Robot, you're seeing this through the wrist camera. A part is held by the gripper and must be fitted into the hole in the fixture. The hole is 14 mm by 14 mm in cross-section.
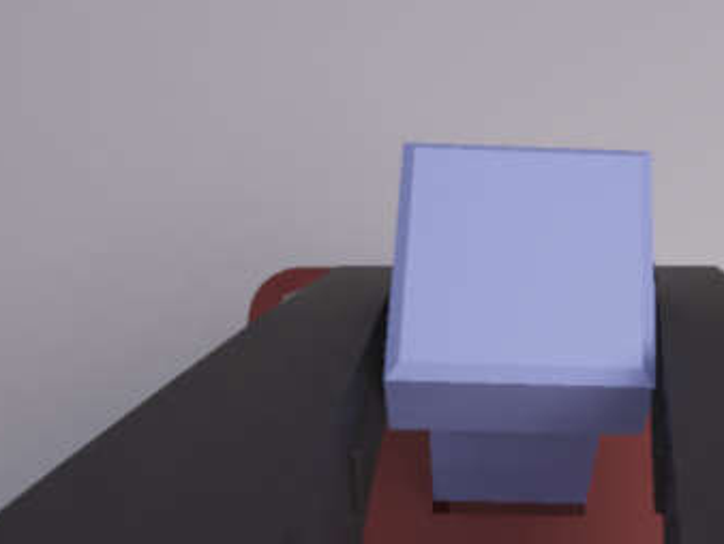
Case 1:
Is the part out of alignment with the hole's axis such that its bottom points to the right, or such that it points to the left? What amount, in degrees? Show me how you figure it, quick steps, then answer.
Bottom at (512, 430)
30 mm back along its center line: (521, 295)
If it were straight, that would be at (495, 295)
The difference has a component of 26.5 px to the right
At about 13.14 px/mm, that's 26.5 / 13.14 = 2.0 mm
Its tail end leans asin(2.0 / 30) = 4° that way, so its bottom points to the left
Final answer: 4° left
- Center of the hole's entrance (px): (511, 440)
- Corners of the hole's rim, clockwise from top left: (442, 368), (587, 370), (584, 516), (431, 514)
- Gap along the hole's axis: 3.6 mm
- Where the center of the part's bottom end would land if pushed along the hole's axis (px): (513, 443)
